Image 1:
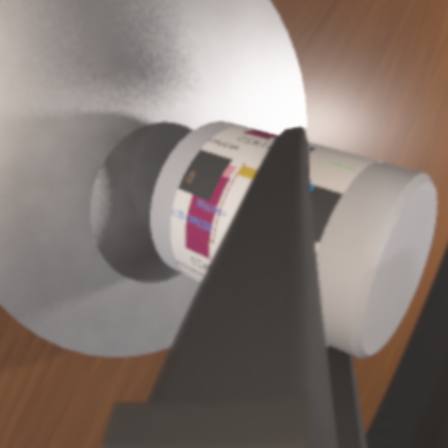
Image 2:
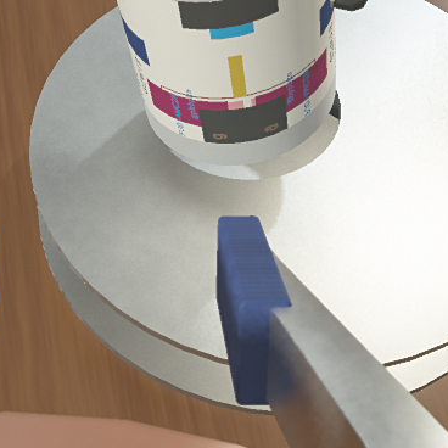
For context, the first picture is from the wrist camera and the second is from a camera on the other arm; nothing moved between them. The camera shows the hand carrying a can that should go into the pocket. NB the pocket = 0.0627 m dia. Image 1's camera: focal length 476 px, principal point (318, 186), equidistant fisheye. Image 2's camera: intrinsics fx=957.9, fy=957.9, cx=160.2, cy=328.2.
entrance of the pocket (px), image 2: (244, 104)
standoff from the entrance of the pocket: 14.3 mm

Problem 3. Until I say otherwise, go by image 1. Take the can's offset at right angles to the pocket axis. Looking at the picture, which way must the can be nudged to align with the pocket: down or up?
Down
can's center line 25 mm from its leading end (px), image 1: (259, 217)

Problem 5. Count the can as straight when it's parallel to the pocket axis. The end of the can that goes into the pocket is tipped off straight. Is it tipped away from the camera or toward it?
toward

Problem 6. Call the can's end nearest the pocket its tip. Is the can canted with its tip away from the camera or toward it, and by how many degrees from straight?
Tip toward the camera, 9.4°
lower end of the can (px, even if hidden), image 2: (239, 94)

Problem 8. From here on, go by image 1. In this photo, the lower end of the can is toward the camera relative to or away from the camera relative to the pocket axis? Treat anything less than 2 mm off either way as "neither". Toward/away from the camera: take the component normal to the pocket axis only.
away
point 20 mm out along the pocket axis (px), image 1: (195, 215)
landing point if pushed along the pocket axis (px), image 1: (183, 190)
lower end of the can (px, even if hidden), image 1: (206, 196)
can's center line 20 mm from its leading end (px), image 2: (233, 46)
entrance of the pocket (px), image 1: (163, 204)
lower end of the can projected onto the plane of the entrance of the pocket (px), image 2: (235, 127)
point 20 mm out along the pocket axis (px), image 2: (249, 57)

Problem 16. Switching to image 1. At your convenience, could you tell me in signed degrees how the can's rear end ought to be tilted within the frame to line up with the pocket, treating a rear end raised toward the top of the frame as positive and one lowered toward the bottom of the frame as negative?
+4.2°

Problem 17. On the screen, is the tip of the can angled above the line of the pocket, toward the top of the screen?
Yes

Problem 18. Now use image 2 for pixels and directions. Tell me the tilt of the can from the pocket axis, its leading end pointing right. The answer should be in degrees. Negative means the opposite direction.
10.1
